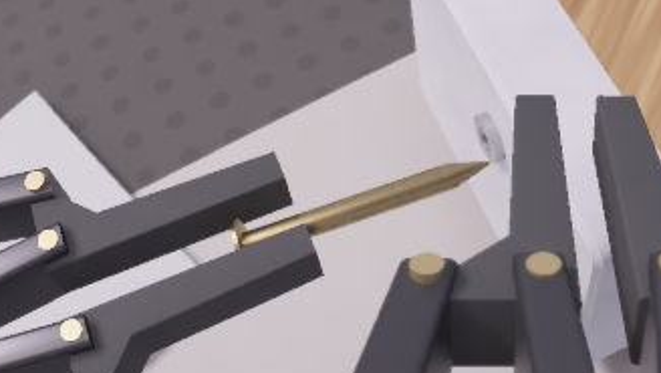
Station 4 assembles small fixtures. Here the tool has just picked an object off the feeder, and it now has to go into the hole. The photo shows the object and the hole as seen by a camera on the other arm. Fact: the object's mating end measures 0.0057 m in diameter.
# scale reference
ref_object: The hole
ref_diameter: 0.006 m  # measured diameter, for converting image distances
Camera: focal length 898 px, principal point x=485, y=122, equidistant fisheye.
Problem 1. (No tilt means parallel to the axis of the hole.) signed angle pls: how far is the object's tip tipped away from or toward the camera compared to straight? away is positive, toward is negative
-10.0°

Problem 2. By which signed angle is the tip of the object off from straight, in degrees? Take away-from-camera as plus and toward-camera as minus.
-10.0°

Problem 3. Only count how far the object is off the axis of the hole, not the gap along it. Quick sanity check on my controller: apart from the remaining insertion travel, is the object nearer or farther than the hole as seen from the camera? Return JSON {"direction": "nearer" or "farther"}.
{"direction": "nearer"}

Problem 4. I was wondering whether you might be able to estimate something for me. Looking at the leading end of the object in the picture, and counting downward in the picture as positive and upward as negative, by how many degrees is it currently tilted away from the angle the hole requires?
+2.5°

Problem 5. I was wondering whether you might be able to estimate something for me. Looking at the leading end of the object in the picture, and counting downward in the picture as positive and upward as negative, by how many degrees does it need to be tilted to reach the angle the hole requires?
-2.5°

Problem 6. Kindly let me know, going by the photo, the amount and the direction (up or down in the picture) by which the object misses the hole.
Down, 5.3 mm

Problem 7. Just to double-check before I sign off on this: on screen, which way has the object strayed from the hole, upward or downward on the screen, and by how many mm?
Downward, 5.3 mm

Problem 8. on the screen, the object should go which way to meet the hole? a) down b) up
b
